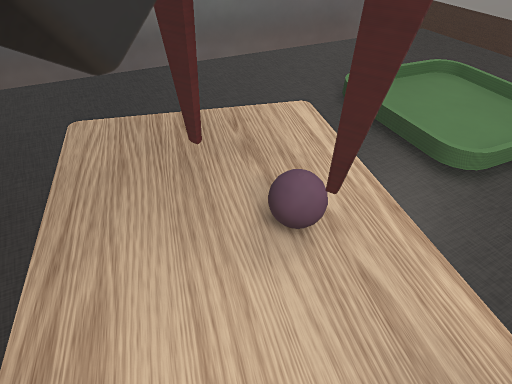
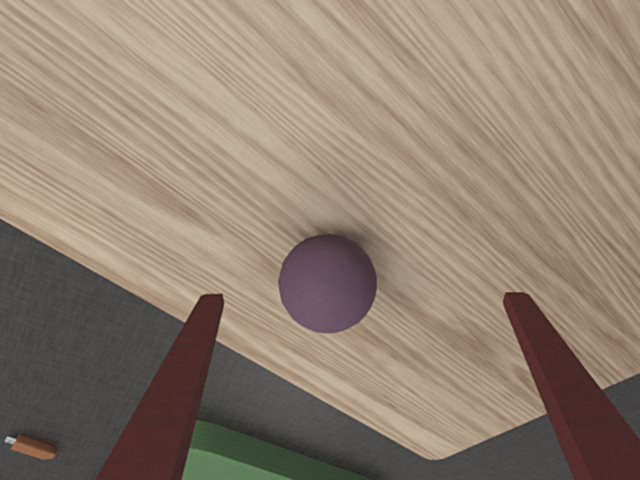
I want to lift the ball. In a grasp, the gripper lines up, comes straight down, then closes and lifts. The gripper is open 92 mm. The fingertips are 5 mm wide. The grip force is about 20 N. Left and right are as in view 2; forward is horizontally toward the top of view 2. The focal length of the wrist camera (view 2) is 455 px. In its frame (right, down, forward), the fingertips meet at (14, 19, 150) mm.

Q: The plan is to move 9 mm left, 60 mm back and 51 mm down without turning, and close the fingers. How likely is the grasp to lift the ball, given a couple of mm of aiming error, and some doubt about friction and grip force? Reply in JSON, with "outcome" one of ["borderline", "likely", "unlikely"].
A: {"outcome": "borderline"}
